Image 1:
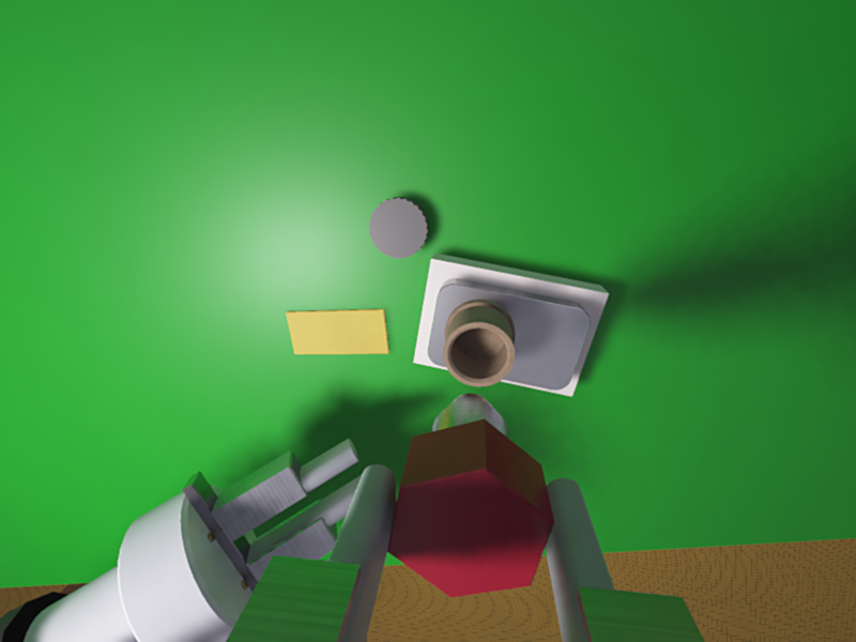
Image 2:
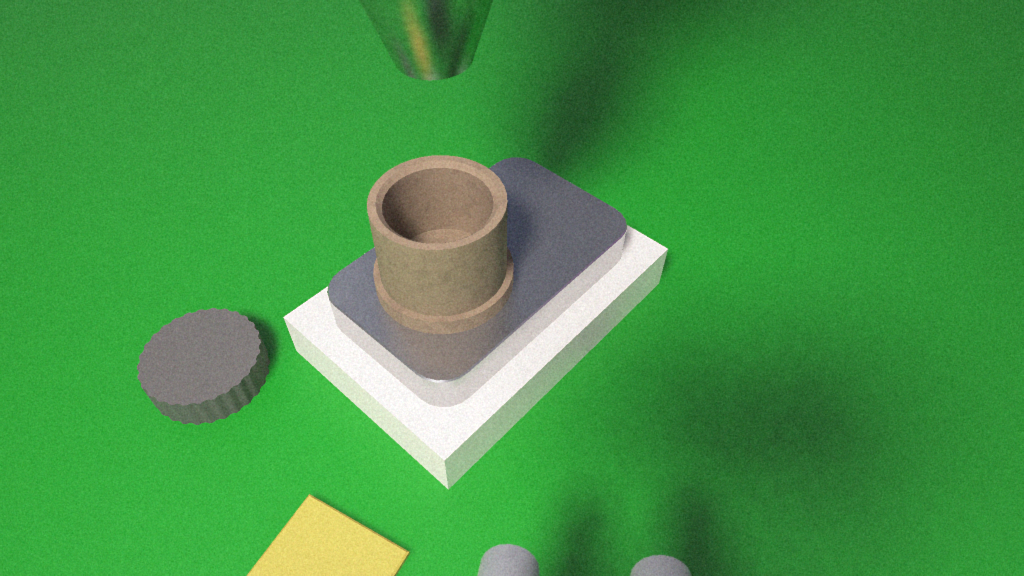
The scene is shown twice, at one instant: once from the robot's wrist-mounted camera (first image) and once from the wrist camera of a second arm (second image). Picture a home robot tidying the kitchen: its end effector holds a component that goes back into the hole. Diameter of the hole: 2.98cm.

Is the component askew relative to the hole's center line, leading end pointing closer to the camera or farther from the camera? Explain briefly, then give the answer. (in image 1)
If it were straight, the component would be seen about 34° from end-on
It's seen about 32° from end-on
Its back end leans 34 - 32 = 2° closer to the camera, so its leading end points farther from the camera
Answer: Farther

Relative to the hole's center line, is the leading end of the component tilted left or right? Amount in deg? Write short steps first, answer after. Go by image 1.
Leading end at [470, 410]
50 mm back along its center line: [468, 499]
If it were straight, that would be at [464, 502]
The difference has a component of 3.3 px right
At about 3.29 px/mm, that's 3.3 / 3.29 = 1.0 mm
Its back end leans asin(1.0 / 50) = 1° that way, so its leading end points left
Answer: 1° left

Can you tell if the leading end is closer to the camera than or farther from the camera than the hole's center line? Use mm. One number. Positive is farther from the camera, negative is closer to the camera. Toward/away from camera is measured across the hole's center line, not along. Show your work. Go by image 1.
Image 1: leading end at [470, 410], hole at [478, 355]
Image 2: leading end at [433, 59], hole at [437, 199]
Let g be the gap along the axis, d the offset away from image 1's camera, and s the offset to the right in image 1
s ≈ -2.3 mm
In image 1 it looks 23.5 mm out along the axis: 0.44 g + 0.9 d + 0.01 s = 23.5
In image 2 it looks 29.7 mm out along the axis: 0.74 g - 0.43 d + 0.51 s = 29.7
Solving: g = 44.3 mm, d = 4.5 mm
Answer: +4.5

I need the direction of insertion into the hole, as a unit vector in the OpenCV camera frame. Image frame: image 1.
[0.14, -0.36, 0.92]

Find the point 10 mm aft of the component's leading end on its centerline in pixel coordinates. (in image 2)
[429, 14]

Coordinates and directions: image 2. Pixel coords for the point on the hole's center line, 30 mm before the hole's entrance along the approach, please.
[428, 103]

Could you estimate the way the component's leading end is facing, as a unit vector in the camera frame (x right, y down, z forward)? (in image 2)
[0.00, 0.68, 0.73]

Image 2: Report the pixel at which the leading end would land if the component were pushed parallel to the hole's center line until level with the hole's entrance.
[446, 211]

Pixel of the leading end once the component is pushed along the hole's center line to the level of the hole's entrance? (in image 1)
[473, 363]
